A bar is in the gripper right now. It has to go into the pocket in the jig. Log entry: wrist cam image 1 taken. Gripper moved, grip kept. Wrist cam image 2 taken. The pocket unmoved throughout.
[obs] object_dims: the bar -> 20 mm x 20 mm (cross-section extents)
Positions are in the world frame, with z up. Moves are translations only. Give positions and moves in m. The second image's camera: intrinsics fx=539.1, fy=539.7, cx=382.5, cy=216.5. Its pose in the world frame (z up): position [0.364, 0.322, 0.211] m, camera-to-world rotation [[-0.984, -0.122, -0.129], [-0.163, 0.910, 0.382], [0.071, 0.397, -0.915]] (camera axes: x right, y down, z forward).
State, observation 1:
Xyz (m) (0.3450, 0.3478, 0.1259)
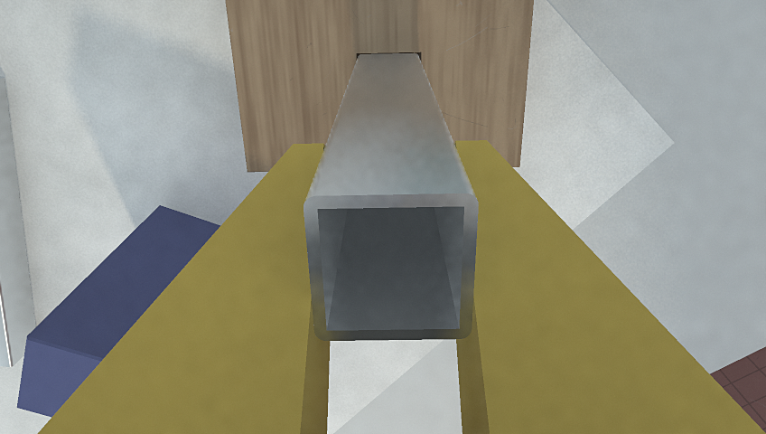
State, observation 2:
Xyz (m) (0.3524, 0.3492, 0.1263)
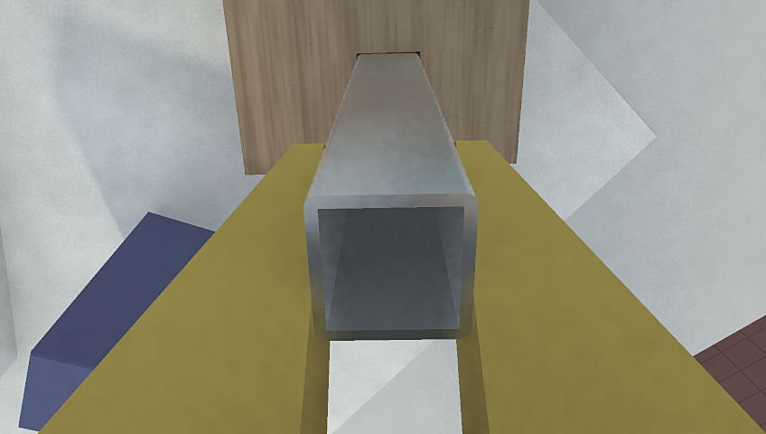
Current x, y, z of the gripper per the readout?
(0.3524, 0.3492, 0.1263)
